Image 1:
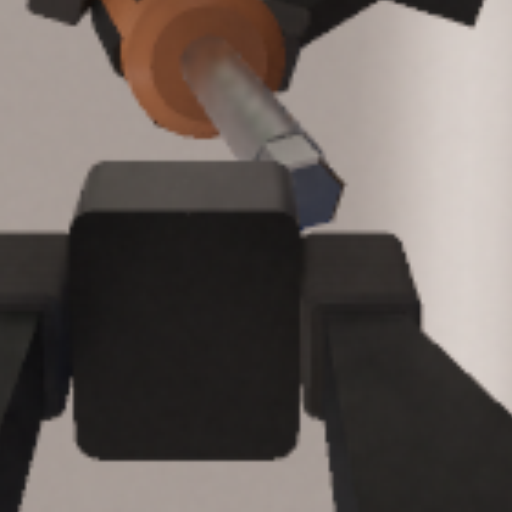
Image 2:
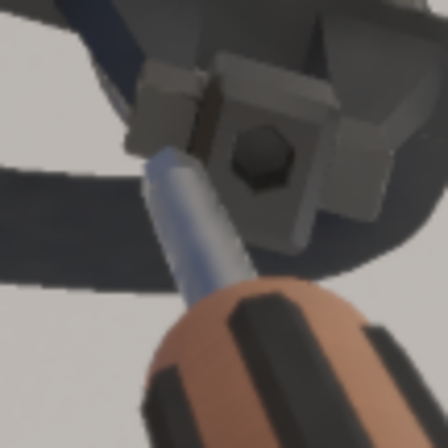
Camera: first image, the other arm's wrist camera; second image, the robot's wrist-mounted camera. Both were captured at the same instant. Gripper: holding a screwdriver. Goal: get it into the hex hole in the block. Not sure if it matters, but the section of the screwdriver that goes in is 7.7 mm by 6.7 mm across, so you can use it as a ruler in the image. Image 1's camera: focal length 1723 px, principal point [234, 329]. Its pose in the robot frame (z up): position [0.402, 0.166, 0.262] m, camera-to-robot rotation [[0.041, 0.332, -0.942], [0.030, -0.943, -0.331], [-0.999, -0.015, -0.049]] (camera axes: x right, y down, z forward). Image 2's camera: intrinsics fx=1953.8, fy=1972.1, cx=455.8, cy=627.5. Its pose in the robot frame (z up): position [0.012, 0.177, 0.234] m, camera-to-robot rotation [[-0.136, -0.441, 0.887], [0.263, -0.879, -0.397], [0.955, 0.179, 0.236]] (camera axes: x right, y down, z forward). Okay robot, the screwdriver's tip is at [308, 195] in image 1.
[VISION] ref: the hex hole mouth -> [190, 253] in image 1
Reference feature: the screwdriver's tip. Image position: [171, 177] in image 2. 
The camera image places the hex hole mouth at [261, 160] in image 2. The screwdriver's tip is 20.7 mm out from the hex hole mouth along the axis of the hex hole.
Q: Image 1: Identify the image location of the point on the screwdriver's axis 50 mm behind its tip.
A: [229, 91]
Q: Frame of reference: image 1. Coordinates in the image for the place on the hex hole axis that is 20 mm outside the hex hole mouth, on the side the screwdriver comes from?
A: [195, 193]
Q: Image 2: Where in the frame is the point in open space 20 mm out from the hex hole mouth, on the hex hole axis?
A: [262, 198]
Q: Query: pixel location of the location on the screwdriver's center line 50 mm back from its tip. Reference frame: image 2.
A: [234, 319]
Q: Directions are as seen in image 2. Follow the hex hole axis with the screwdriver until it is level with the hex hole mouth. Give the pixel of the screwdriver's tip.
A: [177, 139]
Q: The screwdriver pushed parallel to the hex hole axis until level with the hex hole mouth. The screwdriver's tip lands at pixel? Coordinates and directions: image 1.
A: [318, 258]
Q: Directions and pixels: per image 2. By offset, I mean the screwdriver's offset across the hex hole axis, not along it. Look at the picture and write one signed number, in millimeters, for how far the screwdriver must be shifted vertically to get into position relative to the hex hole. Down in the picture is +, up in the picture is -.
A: +2.8 mm
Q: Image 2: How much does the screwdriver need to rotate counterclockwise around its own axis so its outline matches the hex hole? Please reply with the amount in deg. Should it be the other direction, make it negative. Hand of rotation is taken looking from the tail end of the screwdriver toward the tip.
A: -17
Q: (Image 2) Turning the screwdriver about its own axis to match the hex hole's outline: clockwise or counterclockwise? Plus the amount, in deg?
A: clockwise, 17 deg
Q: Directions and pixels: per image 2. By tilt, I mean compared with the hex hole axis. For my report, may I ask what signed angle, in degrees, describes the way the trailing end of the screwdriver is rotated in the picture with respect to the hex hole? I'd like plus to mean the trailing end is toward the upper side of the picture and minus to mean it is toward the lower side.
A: -2°
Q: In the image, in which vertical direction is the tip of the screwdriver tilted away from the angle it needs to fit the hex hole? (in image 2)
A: Up
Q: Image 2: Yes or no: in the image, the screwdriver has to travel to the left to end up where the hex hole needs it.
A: No
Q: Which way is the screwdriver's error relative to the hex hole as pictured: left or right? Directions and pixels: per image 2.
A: Left
